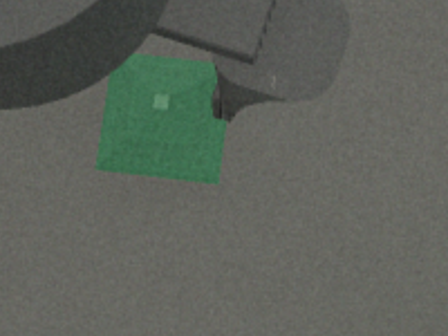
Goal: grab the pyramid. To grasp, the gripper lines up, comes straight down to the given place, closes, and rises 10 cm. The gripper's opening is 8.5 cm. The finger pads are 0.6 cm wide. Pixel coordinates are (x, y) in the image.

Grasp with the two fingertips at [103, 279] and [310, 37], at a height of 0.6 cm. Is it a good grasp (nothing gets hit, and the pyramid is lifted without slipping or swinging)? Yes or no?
No
